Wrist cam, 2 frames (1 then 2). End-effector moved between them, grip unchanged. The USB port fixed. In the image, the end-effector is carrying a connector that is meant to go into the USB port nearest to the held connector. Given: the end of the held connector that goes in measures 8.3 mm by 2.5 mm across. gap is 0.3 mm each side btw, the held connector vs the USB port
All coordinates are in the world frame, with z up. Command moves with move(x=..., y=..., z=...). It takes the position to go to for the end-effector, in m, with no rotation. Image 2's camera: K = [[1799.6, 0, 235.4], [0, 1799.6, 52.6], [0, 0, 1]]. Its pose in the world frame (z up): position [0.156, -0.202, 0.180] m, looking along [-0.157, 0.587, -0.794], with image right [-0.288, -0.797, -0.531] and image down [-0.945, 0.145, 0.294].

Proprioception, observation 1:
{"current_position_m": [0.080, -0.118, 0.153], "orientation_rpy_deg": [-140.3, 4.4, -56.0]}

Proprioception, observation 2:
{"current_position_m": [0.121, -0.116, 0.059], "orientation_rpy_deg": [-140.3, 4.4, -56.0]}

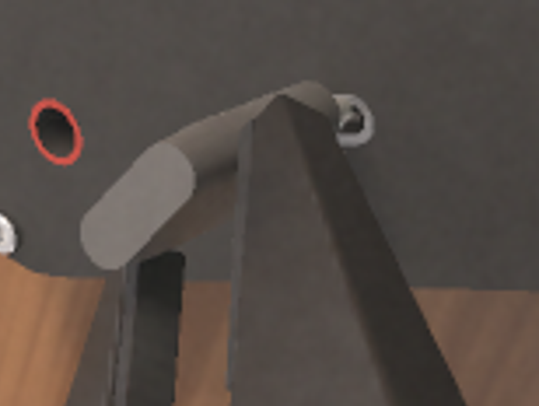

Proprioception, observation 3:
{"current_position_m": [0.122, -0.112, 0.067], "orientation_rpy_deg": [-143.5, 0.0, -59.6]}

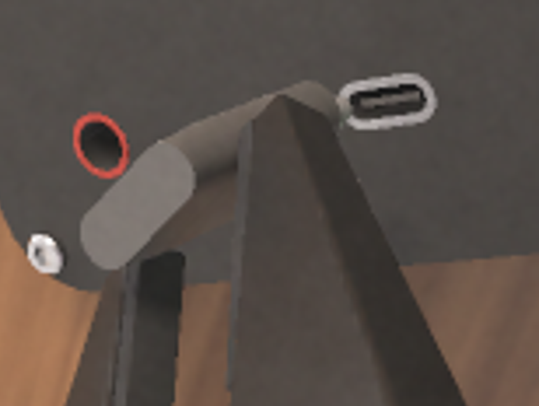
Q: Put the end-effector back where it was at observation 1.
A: move(x=0.080, y=-0.118, z=0.153)
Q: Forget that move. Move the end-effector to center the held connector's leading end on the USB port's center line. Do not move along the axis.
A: move(x=0.121, y=-0.113, z=0.067)
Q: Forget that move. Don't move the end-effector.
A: move(x=0.122, y=-0.112, z=0.067)
